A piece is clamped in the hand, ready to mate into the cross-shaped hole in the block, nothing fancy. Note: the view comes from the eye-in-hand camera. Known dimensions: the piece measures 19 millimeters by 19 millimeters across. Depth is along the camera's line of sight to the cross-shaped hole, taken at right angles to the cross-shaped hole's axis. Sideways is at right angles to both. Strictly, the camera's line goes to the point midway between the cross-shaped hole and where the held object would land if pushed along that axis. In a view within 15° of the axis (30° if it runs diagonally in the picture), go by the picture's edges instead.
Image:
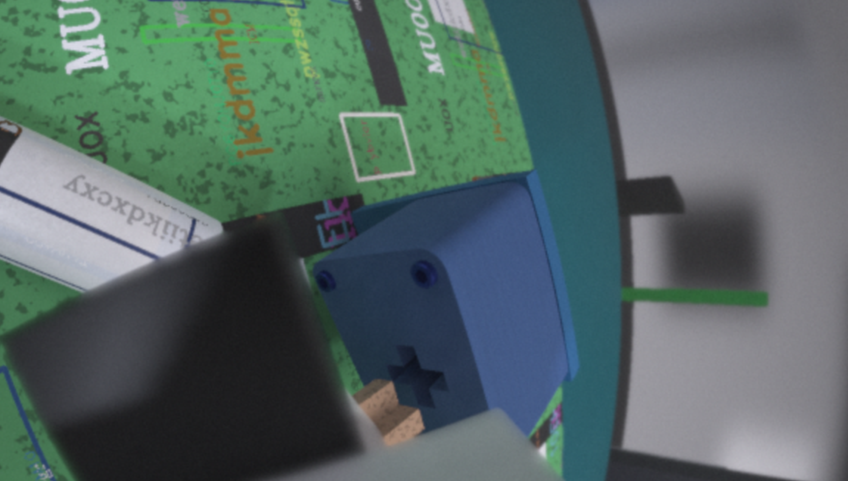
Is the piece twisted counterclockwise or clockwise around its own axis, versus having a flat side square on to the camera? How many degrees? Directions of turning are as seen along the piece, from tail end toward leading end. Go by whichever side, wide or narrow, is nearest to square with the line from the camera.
clockwise, 35 degrees
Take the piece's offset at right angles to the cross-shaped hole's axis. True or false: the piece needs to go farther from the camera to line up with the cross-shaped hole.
False
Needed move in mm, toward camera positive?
6.0 mm
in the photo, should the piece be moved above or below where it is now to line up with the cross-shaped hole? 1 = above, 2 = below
1
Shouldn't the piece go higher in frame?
Yes
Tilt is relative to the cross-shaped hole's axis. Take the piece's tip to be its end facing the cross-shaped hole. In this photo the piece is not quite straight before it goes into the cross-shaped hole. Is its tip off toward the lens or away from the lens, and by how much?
Away from the lens, 4°
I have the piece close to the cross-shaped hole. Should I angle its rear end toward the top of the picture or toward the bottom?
Bottom
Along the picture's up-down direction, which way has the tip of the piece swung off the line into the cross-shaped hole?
Downward
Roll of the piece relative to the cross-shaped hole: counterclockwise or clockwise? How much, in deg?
counterclockwise, 1 degree
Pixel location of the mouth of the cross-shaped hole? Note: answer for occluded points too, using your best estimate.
(416, 377)
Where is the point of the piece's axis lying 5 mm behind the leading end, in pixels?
(381, 421)
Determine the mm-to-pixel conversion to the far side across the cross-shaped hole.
2.2
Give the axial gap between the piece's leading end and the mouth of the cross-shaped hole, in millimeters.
8.0 mm
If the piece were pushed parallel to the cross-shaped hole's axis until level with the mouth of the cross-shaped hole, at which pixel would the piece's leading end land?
(413, 392)
